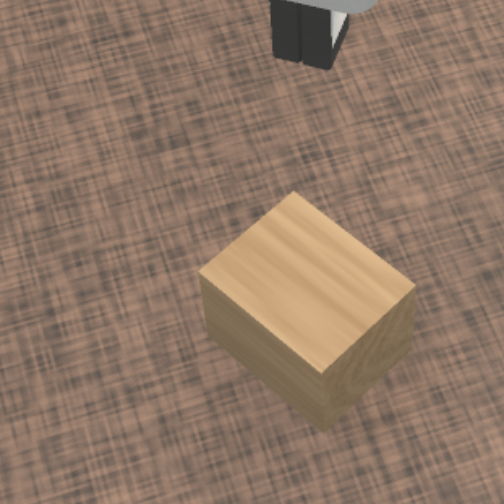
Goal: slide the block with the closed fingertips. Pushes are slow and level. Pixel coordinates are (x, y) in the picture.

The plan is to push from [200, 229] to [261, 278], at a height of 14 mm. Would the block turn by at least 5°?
No
